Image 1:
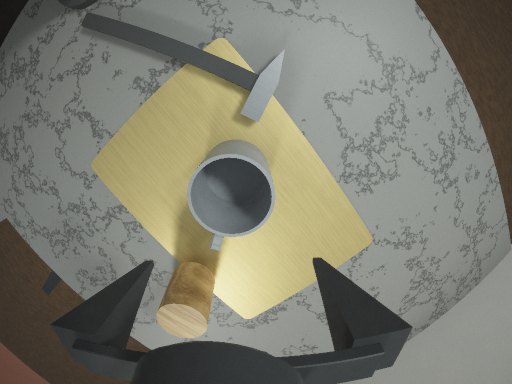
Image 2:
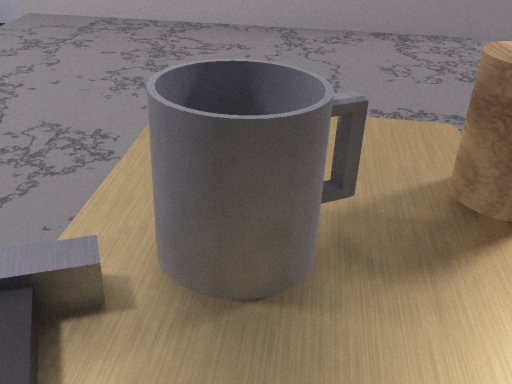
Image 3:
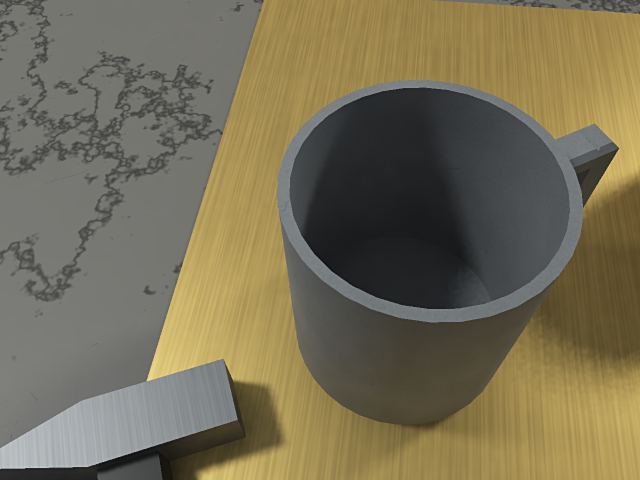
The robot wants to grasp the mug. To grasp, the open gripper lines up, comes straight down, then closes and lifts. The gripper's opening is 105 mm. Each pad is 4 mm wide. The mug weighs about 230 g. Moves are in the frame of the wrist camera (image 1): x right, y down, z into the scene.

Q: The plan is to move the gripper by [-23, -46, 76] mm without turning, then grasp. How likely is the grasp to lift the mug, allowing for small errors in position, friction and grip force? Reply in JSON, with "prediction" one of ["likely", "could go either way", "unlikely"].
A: {"prediction": "unlikely"}

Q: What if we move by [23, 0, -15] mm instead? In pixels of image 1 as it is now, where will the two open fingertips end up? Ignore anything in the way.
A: [180, 271] and [354, 263]

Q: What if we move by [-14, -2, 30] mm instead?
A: [150, 249] and [285, 247]
